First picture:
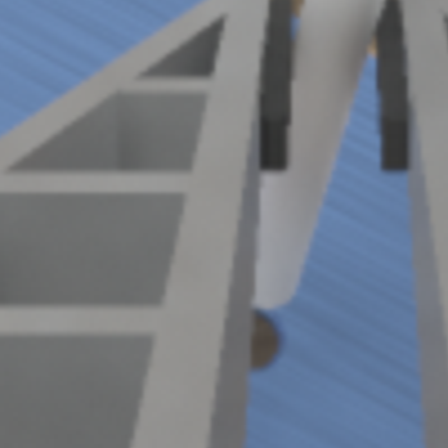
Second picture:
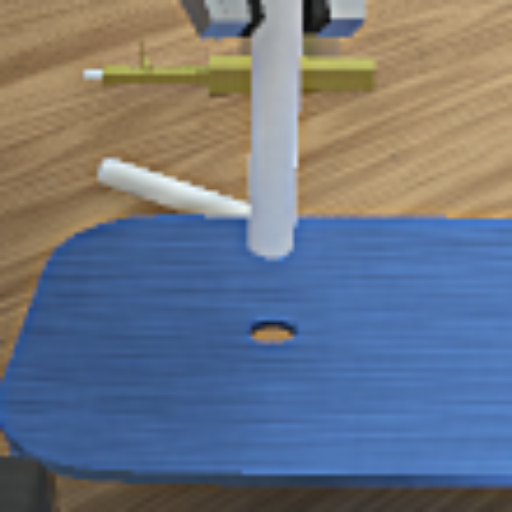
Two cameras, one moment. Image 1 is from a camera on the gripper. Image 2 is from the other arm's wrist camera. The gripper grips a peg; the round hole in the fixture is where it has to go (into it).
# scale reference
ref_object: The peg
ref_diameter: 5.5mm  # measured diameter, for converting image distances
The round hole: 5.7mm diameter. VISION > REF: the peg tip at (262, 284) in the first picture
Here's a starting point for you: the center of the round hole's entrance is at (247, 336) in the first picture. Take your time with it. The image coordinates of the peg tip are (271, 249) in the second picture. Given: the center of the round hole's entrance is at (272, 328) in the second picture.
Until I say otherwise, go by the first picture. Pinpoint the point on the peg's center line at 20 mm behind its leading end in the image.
(302, 144)
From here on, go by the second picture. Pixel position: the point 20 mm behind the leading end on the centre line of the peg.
(274, 110)
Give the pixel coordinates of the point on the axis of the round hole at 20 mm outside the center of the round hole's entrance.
(270, 186)
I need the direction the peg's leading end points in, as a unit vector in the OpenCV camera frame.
[-0.05, 0.80, 0.60]
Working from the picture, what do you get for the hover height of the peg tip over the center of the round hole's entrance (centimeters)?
1.14
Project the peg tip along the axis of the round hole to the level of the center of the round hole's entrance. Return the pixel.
(272, 328)
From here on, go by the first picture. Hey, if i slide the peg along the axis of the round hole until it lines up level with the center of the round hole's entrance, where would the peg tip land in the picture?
(247, 337)
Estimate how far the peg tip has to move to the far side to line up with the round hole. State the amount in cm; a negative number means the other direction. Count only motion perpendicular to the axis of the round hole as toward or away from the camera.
0.01
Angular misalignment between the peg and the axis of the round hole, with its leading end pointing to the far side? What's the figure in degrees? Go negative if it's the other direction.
-9
